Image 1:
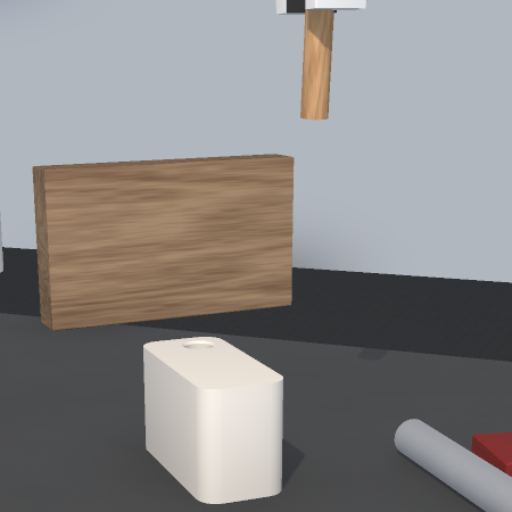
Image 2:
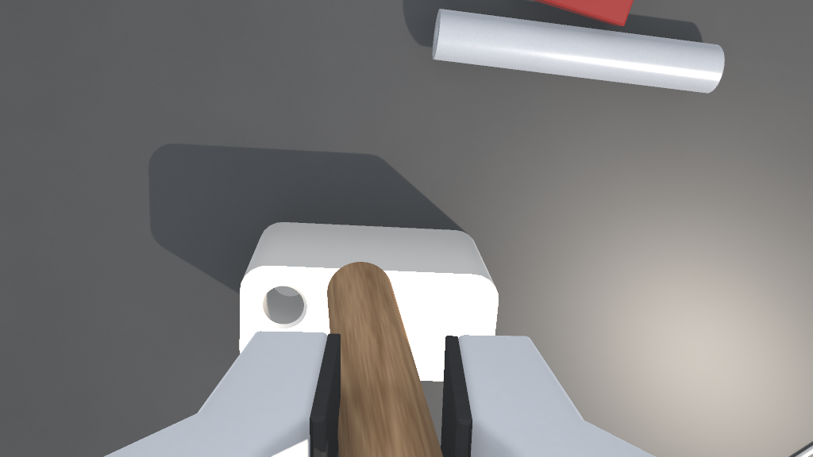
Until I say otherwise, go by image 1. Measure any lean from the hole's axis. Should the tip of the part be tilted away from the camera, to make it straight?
No
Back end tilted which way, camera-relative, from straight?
Toward the camera.
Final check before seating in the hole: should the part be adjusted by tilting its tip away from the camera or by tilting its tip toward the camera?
It should be adjusted by tilting its tip 4° toward the camera.
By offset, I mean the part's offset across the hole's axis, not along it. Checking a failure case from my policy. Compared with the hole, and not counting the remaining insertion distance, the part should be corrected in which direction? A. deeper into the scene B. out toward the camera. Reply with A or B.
A
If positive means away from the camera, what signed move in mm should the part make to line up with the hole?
+2.4 mm
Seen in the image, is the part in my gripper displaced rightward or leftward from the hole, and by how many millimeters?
Rightward, 42.5 mm
